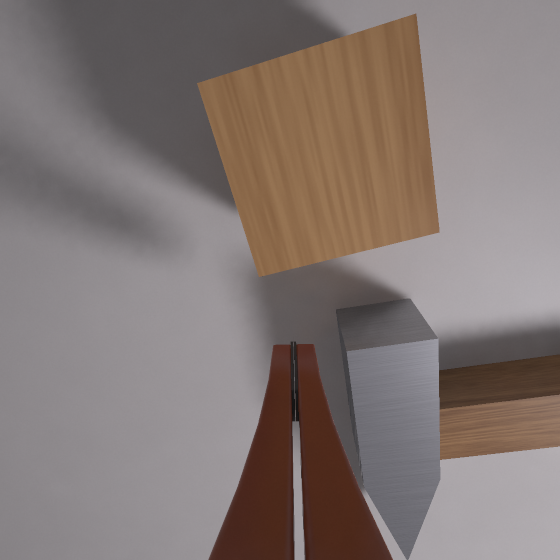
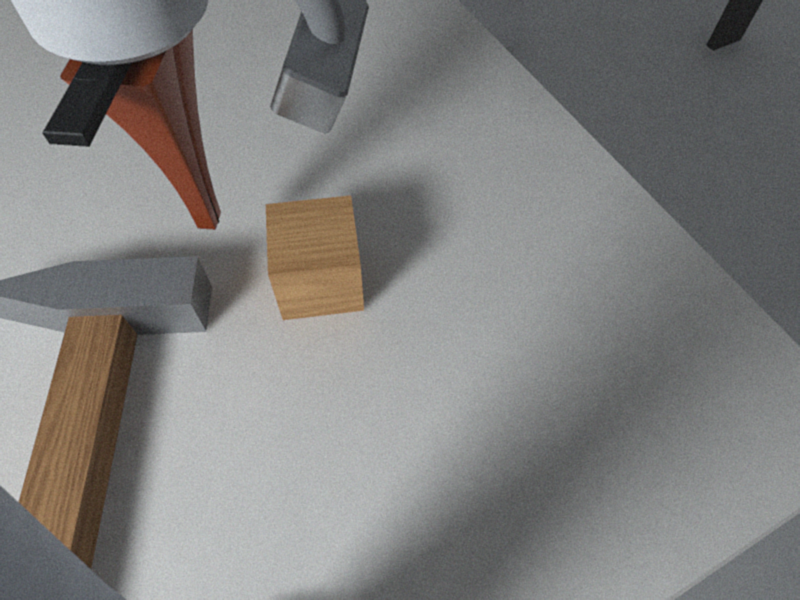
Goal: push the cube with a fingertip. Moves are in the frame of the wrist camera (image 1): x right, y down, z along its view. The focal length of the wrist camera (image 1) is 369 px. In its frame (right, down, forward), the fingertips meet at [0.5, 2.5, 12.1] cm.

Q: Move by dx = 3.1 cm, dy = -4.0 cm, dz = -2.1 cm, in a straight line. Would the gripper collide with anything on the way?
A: Yes.
